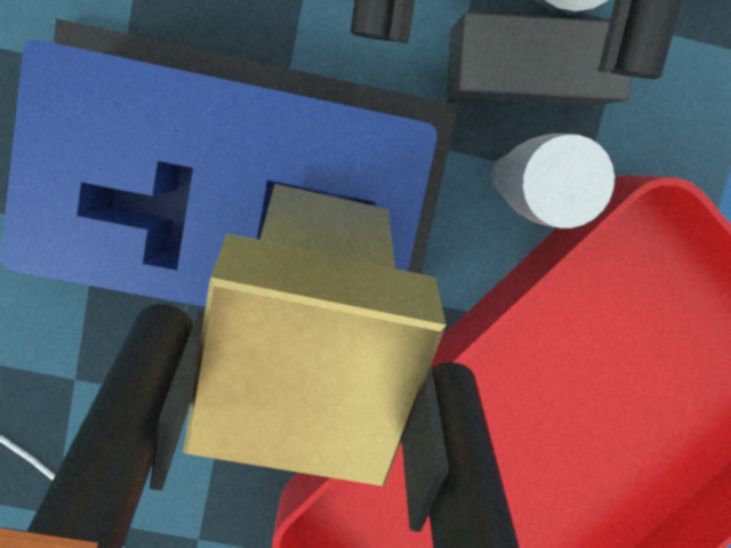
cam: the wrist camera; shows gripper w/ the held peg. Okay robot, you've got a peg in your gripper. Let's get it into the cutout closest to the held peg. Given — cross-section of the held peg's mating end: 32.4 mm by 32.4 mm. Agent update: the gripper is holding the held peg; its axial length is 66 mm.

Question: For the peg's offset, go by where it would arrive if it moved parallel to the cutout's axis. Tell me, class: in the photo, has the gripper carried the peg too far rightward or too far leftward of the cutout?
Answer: It has carried it too far rightward.

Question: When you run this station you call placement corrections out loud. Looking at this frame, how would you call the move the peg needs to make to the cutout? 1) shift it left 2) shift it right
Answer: 1

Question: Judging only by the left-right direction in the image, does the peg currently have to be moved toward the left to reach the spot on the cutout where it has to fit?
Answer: Yes

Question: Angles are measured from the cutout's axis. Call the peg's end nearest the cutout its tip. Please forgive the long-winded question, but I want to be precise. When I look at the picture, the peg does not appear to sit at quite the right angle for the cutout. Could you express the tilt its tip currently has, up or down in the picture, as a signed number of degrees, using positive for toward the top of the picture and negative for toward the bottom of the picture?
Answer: +19°

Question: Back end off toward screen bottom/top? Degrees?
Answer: Toward screen bottom, 19°

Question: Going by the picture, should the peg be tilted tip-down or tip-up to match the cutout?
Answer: tip-down

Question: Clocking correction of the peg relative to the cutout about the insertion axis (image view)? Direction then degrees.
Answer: CCW 2 deg
